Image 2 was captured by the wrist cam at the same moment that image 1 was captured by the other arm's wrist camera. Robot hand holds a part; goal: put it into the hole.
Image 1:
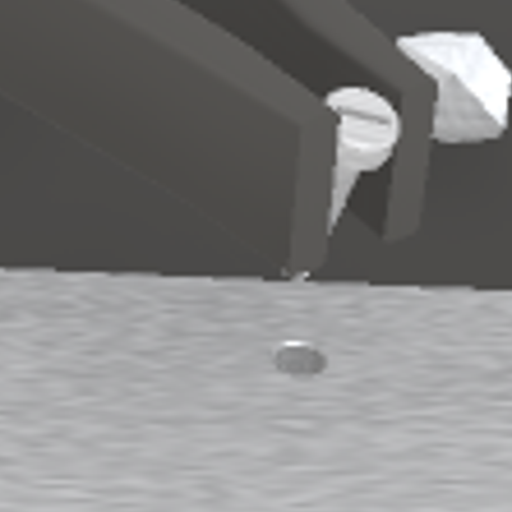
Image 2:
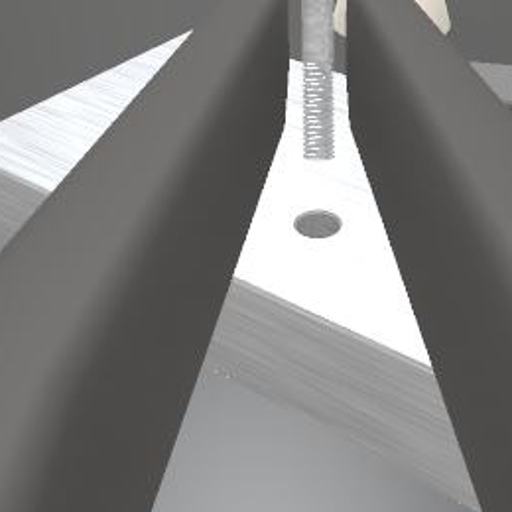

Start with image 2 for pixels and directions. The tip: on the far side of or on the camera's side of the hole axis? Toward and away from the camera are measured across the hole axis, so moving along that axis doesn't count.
Camera's side

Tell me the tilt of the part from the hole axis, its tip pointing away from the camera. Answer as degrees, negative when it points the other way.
-20

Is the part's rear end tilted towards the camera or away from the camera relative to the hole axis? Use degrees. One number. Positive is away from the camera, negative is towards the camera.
20
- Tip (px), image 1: (294, 264)
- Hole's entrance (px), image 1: (299, 358)
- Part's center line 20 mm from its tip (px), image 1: (352, 137)
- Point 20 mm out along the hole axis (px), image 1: (315, 201)
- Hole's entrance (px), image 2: (317, 223)
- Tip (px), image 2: (318, 157)
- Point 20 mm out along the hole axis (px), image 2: (318, 81)
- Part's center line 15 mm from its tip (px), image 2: (317, 33)
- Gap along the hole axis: 10.9 mm
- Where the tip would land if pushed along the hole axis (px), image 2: (318, 234)
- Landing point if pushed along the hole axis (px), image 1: (286, 346)

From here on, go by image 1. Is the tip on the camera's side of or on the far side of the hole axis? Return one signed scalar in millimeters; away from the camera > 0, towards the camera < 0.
1.7

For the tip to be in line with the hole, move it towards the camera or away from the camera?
Towards

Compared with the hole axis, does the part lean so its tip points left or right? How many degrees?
Left, 13°

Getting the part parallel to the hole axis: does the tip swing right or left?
Right

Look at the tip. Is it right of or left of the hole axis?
Left

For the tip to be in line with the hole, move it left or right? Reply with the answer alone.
Right
